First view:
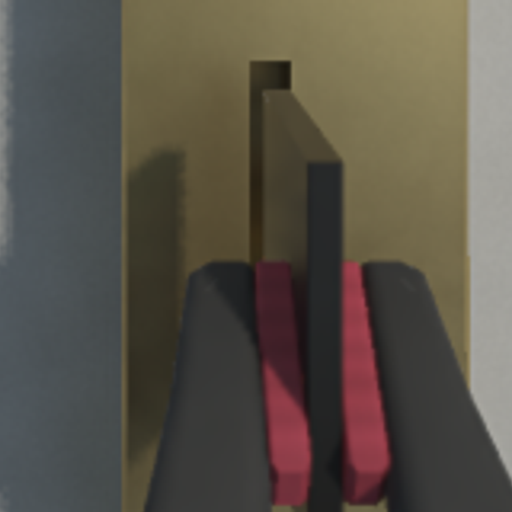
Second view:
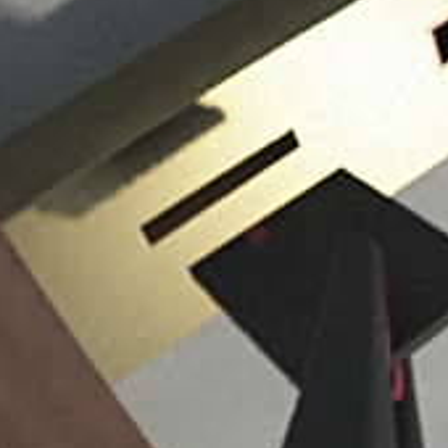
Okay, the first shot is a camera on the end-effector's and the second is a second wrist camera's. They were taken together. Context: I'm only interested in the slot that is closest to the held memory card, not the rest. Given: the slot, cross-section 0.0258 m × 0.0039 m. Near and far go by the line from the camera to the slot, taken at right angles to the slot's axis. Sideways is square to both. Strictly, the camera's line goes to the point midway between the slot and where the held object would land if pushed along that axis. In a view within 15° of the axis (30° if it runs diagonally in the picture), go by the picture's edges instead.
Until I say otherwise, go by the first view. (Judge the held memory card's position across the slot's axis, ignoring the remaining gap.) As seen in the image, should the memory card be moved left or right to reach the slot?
Right
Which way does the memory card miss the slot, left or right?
left
